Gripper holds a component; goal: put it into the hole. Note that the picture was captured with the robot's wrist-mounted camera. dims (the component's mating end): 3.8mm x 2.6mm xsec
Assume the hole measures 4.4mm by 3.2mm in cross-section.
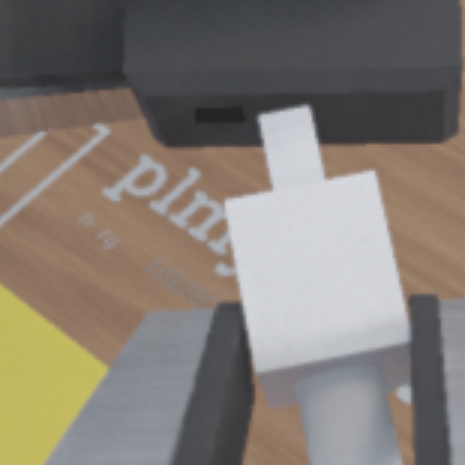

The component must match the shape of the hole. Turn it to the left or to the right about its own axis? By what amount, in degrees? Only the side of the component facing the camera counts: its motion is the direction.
Can't tell exactly from this view: probably between 24 degrees left and 4 degrees right. A closer look or another angle would help.

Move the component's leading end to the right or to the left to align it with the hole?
left

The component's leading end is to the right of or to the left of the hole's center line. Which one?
right

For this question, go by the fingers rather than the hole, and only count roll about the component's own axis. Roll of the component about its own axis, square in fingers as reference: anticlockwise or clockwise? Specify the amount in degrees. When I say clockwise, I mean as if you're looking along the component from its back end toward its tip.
Unclear from this view: somewhere between 8 degrees clockwise and 20 degrees anticlockwise. I'd look again from closer, or from another side.

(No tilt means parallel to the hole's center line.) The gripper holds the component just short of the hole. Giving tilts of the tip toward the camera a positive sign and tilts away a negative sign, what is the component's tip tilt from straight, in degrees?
-5°

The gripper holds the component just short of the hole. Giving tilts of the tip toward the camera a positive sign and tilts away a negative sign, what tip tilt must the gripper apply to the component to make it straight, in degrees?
+5°

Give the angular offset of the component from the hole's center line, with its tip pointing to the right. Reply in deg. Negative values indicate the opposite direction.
-10

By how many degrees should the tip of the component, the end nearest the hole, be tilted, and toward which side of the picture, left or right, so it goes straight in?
10° to the right

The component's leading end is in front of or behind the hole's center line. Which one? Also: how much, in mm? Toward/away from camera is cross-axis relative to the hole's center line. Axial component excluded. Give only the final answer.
in front, 6 mm

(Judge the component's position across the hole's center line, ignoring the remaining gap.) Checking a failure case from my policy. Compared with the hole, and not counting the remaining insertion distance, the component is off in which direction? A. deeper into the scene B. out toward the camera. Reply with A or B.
B
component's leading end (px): (285, 118)
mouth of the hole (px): (217, 115)
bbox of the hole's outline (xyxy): [186, 107, 246, 123]
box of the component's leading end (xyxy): [258, 105, 311, 130]
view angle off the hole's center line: 67 degrees
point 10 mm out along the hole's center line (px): (215, 234)
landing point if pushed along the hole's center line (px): (285, 85)
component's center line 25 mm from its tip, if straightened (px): (284, 444)
